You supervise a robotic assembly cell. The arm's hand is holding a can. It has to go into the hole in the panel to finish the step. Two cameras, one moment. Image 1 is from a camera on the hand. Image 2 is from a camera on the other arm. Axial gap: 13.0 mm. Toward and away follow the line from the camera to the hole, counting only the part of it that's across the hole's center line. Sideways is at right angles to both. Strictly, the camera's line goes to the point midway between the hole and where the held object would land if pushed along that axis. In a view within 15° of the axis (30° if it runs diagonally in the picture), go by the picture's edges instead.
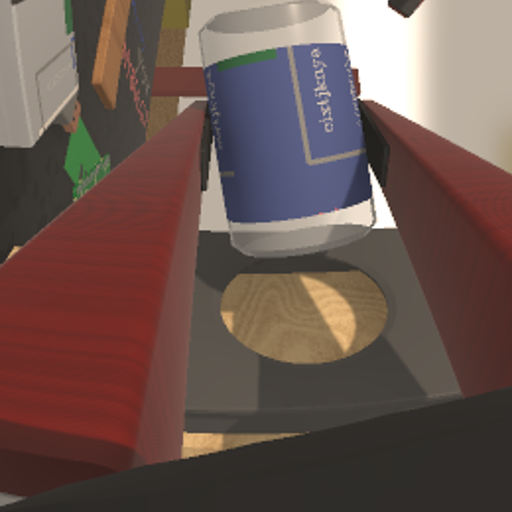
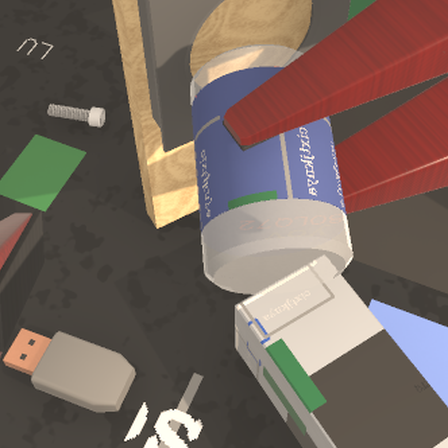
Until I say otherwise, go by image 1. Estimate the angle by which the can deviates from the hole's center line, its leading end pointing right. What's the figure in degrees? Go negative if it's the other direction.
12.4

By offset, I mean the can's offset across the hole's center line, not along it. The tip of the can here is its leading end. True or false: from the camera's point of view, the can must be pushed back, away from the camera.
False

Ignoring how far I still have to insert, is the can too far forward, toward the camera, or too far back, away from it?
It's too far back.

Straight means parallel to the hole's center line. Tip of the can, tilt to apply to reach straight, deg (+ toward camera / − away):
-23.4°

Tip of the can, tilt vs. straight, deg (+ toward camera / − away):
23.4°

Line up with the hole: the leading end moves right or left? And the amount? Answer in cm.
0.07 cm right
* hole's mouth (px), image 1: [304, 299]
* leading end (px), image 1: [305, 239]
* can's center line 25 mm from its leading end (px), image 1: [288, 138]
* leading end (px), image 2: [255, 79]
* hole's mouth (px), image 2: [255, 41]
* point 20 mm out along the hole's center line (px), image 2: [293, 86]
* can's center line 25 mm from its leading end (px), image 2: [265, 160]
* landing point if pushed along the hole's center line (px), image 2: [231, 49]
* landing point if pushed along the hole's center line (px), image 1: [303, 280]

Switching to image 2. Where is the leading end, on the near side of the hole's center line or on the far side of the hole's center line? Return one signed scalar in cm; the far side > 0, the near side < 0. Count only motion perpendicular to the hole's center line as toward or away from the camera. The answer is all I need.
-0.39

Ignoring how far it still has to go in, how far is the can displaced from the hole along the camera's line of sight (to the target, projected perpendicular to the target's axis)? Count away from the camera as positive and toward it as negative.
-3.9 mm
